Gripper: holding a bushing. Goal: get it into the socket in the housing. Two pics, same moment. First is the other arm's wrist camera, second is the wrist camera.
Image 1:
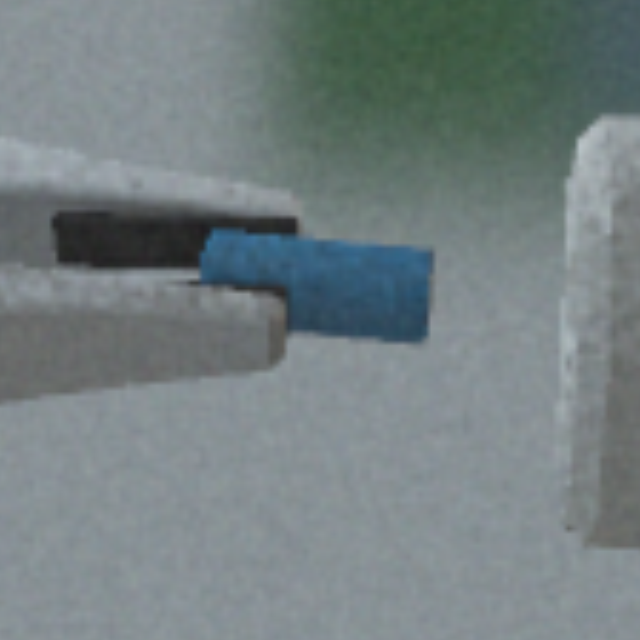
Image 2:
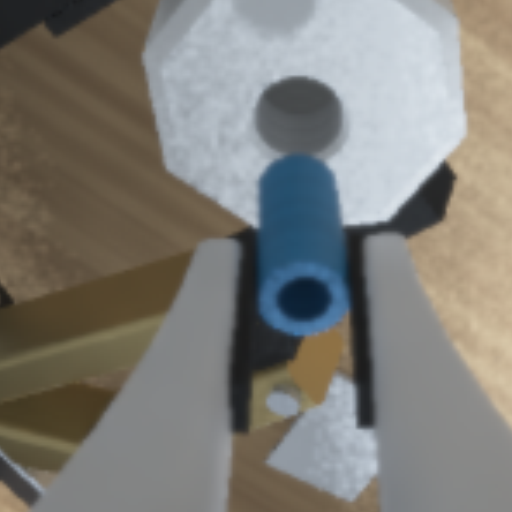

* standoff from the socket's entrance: 10.9 mm
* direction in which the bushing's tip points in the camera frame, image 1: [0.98, 0.08, -0.16]
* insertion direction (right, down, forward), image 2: [-0.06, -0.46, 0.89]
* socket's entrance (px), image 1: (570, 322)
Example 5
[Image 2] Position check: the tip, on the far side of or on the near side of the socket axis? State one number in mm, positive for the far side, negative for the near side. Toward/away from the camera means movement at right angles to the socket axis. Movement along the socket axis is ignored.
2.0
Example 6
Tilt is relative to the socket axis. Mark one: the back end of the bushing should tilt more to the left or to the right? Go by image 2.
left
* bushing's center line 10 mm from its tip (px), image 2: (301, 247)
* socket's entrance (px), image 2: (298, 120)
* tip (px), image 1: (429, 297)
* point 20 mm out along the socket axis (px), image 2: (297, 220)
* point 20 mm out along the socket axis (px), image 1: (314, 310)
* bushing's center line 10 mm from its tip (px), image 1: (302, 285)
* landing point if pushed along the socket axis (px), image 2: (298, 137)
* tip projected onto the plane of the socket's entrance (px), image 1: (571, 303)
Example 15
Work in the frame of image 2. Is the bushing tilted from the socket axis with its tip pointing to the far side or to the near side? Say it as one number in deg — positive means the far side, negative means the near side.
-1.5
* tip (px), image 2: (297, 189)
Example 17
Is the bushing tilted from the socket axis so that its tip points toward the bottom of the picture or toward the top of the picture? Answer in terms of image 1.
down
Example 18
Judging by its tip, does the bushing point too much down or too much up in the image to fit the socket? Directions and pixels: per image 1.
down
